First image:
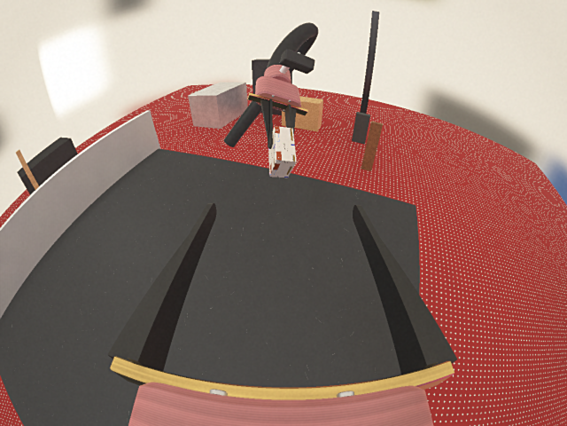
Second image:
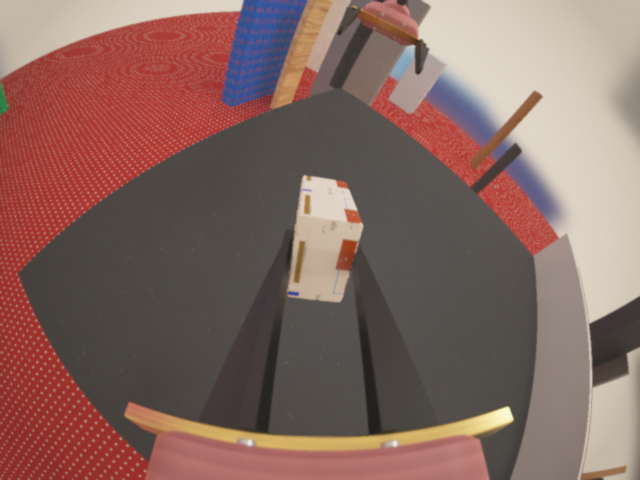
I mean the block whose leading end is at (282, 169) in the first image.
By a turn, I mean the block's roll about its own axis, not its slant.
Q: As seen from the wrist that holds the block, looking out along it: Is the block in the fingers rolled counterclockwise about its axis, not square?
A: no

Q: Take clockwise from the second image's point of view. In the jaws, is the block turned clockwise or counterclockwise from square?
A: clockwise

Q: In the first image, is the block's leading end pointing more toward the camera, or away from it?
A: toward

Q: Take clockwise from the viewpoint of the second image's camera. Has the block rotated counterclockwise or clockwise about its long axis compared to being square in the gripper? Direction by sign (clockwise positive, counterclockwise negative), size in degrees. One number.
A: 9

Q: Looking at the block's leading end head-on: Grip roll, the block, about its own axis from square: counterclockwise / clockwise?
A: counterclockwise
